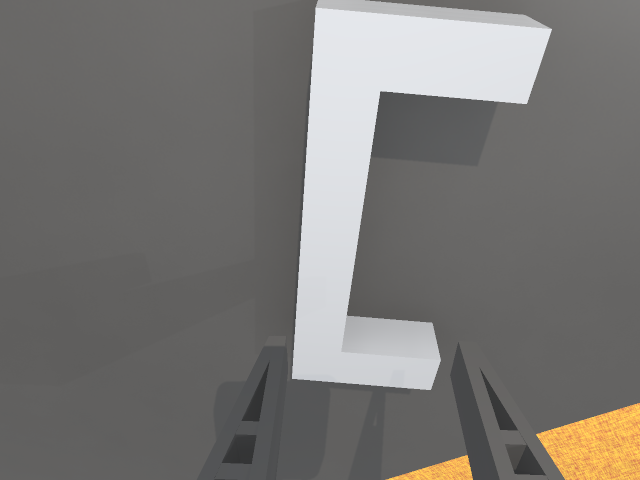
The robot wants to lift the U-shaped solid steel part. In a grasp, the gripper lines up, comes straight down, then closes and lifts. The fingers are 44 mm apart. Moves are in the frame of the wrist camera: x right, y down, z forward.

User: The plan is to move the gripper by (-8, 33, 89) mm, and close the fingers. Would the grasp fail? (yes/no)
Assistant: yes

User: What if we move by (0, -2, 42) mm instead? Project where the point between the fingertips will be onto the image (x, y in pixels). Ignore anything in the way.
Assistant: (357, 320)

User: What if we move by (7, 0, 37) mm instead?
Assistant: (380, 329)

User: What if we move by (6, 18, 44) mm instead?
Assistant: (373, 374)
